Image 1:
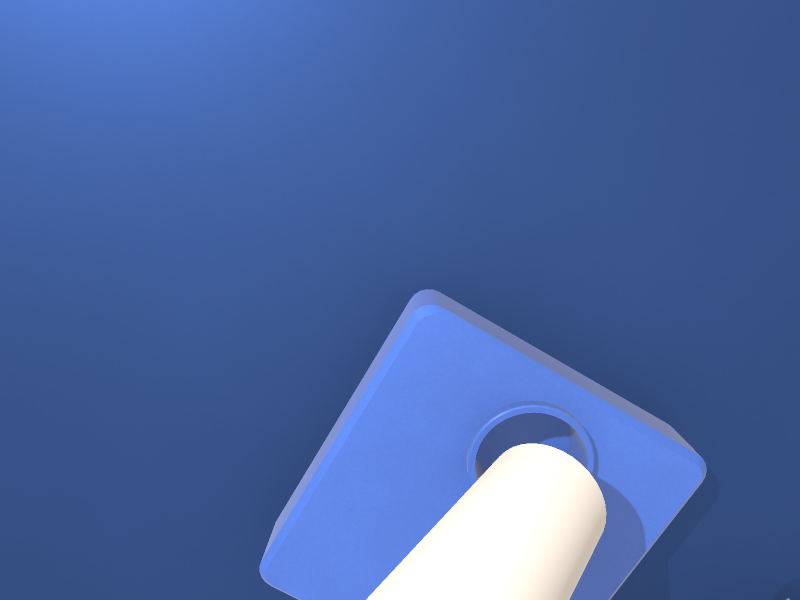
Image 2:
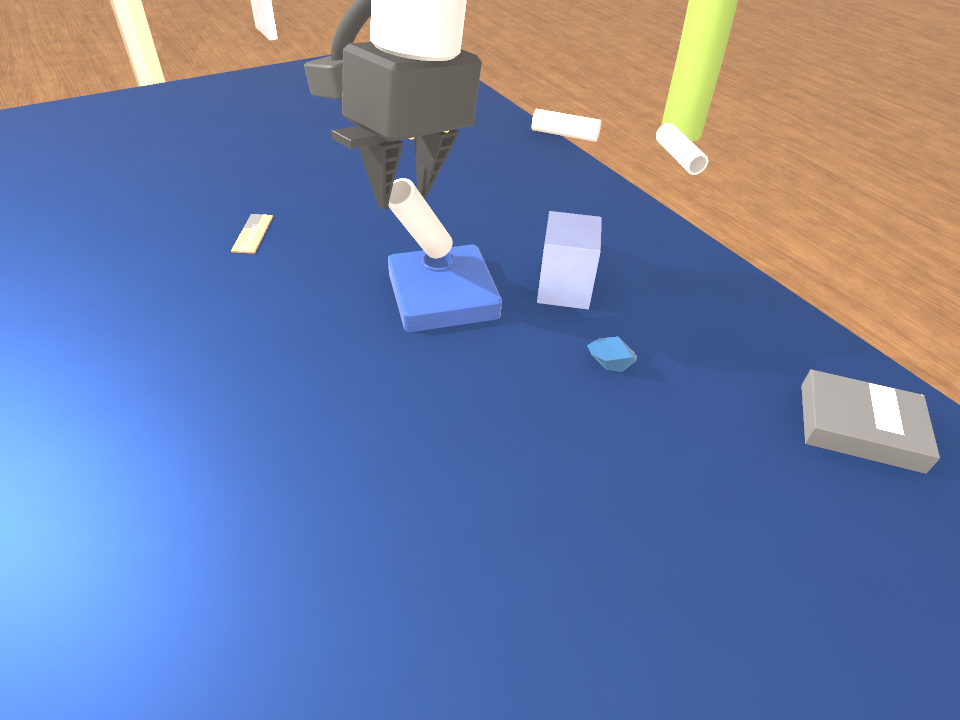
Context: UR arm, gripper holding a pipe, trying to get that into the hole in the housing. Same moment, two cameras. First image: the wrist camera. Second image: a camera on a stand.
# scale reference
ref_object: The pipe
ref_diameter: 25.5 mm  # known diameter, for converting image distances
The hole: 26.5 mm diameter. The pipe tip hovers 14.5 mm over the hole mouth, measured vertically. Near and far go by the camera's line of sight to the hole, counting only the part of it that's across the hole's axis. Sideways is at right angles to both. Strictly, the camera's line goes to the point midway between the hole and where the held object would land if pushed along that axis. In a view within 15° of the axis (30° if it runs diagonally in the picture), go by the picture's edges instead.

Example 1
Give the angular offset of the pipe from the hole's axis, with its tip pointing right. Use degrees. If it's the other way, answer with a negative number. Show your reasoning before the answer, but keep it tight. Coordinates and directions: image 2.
Tip at x=438, y=245
50 mm back along its center line: x=415, y=214
If it were straight, that would be at x=438, y=193
The difference has a component of 23.1 px left
At about 1.25 px/mm, that's 23.1 / 1.25 = 18.5 mm
Its tail end leans asin(18.5 / 50) = 22° that way, so its tip points right
Final answer: 22

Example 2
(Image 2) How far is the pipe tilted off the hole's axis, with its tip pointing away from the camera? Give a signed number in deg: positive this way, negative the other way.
24

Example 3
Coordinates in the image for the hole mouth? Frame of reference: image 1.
x=531, y=464

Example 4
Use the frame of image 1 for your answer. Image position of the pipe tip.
x=544, y=499

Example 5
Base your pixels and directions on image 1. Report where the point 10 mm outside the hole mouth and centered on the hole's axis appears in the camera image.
x=540, y=487

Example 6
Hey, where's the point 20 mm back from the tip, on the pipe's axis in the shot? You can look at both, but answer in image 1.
x=507, y=553

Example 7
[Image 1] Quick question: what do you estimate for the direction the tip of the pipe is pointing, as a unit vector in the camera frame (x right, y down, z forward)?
[0.54, -0.22, 0.81]

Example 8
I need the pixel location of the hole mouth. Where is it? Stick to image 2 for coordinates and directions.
x=438, y=259

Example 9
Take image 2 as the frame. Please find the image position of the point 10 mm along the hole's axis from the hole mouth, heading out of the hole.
x=438, y=249

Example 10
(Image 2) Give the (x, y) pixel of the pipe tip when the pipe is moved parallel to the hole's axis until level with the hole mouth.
x=438, y=259

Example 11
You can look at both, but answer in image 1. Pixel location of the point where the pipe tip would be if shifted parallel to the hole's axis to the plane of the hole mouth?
x=531, y=465
